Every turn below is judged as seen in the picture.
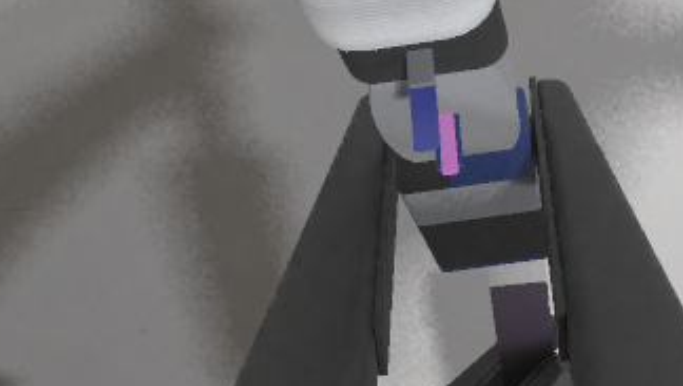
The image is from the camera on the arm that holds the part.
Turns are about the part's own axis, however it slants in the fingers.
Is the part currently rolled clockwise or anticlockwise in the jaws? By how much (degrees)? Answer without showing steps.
anticlockwise, 2 deg
